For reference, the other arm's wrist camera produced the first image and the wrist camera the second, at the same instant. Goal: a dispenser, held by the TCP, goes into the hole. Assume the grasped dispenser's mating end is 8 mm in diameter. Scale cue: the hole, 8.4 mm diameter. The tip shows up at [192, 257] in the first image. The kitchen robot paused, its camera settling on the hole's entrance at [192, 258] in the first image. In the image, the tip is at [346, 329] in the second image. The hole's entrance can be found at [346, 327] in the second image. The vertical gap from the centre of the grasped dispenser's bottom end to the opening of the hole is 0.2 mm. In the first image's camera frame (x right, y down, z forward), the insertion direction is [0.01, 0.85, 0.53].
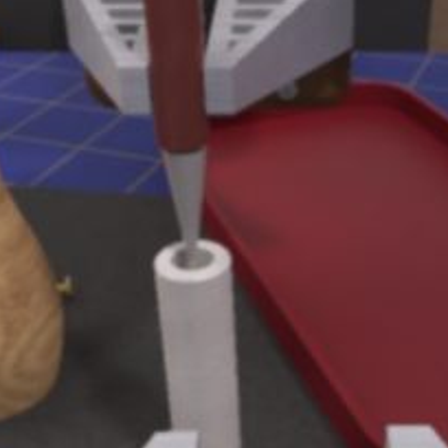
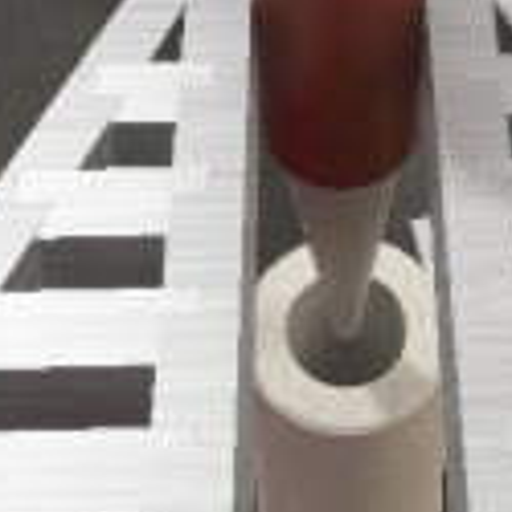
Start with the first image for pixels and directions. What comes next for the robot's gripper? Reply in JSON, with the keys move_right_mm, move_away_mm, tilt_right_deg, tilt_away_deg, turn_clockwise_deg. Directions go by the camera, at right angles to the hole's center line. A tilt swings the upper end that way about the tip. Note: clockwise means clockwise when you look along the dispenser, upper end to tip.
{"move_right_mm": 0.0, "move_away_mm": -0.2, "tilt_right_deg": 0, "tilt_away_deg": 0, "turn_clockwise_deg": 0}
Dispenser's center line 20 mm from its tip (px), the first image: [185, 162]
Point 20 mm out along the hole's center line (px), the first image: [184, 163]
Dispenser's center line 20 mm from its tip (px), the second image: [342, 162]
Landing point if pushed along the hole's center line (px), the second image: [346, 330]
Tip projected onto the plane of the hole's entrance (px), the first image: [192, 258]
